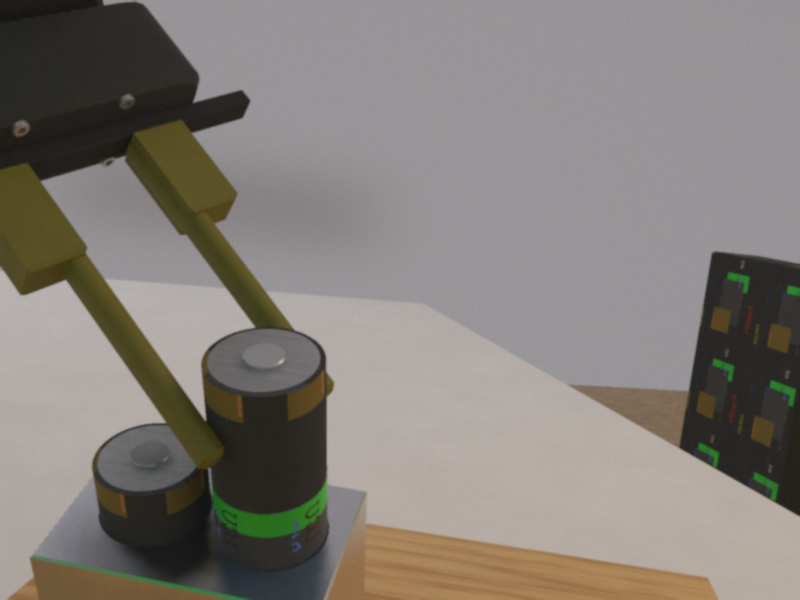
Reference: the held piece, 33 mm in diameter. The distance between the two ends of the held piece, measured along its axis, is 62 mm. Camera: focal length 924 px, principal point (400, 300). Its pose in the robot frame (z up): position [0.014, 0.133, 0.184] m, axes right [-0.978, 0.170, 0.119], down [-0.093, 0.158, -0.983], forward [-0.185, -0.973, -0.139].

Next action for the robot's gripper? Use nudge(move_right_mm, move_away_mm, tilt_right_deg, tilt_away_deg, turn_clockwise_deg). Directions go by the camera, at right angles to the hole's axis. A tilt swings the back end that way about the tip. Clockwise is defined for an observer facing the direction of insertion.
nudge(0.1, -0.1, 0, 0, 0)
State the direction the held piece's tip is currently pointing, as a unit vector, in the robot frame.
[-0.14, -0.36, -0.92]
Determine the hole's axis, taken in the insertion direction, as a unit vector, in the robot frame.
[-0.14, -0.36, -0.92]
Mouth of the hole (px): (272, 529)
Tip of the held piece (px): (272, 528)
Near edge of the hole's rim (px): (274, 571)
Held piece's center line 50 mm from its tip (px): (265, 392)
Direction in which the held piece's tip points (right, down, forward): [-0.03, 0.86, 0.51]
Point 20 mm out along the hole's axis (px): (270, 477)
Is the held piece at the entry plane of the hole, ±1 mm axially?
Yes
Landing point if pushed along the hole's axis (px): (272, 529)
